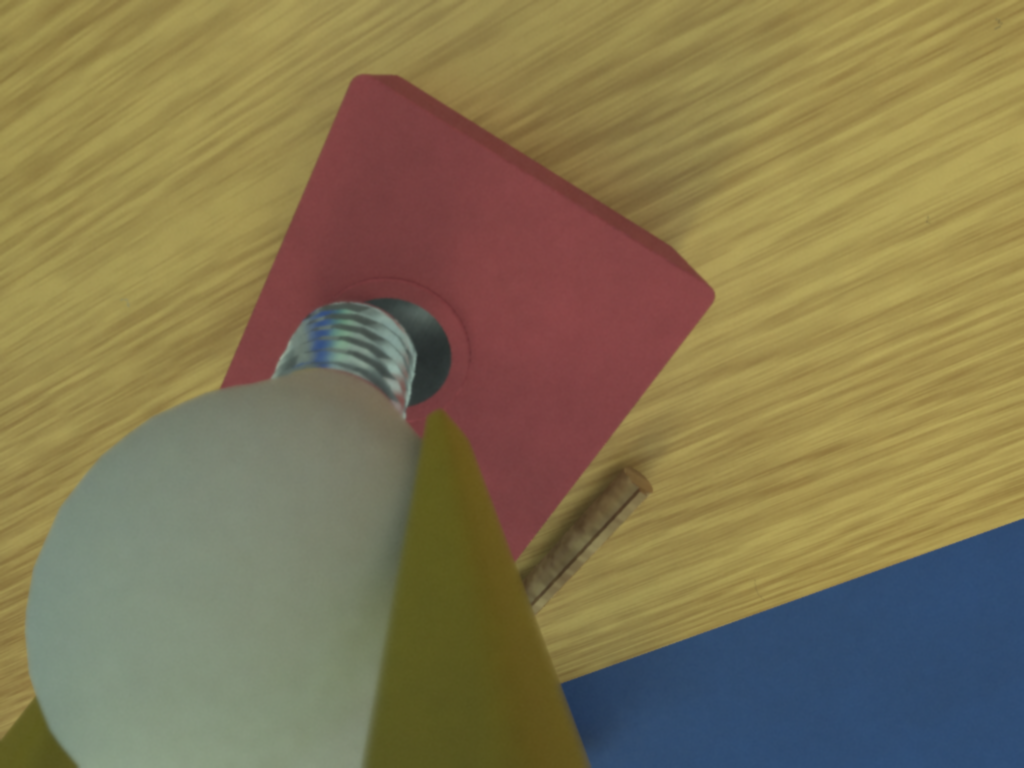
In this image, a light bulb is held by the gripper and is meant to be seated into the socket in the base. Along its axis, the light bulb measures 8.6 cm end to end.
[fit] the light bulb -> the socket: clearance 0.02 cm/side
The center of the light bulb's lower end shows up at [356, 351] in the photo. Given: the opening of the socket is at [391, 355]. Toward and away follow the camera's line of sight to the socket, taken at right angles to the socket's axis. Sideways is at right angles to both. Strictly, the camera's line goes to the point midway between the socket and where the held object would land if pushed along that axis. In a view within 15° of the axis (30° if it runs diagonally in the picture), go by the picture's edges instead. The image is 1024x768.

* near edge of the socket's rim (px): [416, 304]
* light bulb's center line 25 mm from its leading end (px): [330, 425]
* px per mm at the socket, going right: 4.6
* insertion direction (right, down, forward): [-0.01, -0.44, 0.90]
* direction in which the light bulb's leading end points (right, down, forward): [-0.02, -0.58, 0.81]
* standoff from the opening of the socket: 3.1 mm
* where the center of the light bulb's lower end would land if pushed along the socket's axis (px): [359, 345]

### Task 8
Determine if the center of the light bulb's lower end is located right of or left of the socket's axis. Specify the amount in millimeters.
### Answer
7.1 mm left

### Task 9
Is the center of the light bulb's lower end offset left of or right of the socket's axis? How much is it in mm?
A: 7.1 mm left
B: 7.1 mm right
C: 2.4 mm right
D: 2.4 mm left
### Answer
A

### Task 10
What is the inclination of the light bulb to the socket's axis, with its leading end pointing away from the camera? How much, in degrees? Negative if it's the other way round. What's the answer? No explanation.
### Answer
-8

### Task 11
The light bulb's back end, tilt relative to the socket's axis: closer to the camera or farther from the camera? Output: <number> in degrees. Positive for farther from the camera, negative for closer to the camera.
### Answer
8

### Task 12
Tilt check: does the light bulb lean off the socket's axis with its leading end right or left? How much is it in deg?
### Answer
5° left
